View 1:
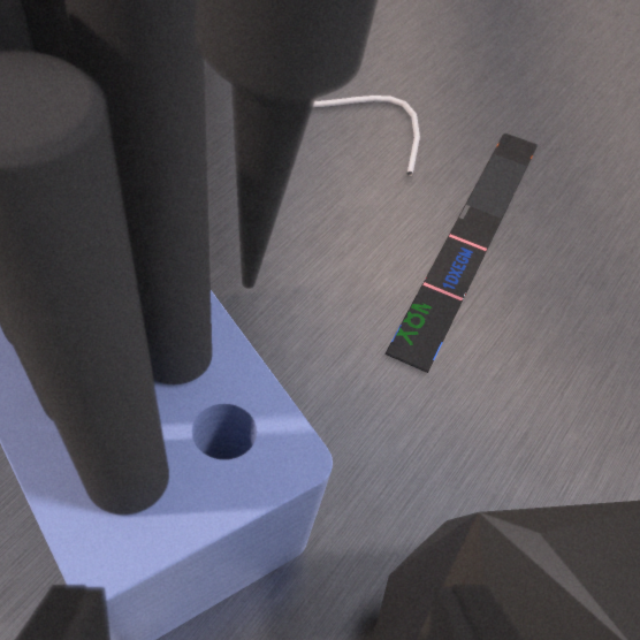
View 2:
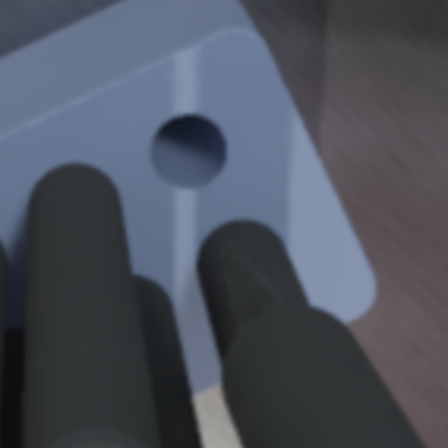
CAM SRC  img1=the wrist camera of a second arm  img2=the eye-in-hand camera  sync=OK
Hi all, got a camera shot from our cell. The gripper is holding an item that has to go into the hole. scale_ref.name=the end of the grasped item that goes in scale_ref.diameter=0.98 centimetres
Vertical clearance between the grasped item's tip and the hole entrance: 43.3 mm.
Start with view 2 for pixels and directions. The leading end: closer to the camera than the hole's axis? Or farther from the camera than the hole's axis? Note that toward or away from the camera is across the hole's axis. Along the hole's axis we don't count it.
closer
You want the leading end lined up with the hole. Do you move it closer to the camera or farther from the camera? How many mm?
farther, 3.5 mm
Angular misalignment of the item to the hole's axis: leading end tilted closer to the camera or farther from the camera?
farther
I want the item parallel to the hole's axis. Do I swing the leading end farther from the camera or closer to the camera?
closer
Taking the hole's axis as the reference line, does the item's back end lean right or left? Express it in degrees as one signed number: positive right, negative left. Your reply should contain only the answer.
4
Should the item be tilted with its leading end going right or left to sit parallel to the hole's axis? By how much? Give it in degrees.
right, 4°
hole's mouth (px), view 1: [224, 431]
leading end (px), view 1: [248, 283]
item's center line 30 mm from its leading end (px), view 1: [273, 96]
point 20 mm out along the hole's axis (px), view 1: [224, 375]
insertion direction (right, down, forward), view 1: [-0.06, 0.49, 0.87]
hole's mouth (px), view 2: [188, 151]
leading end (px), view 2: [225, 246]
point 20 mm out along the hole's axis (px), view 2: [204, 200]
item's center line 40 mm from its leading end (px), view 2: [303, 397]
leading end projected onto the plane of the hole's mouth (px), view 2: [188, 131]
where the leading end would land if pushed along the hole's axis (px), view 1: [241, 429]
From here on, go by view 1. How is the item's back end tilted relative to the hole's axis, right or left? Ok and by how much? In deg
right, 3°
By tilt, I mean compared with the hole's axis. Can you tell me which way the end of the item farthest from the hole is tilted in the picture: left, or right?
Right
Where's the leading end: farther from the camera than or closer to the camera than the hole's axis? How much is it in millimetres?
farther, 0.5 mm
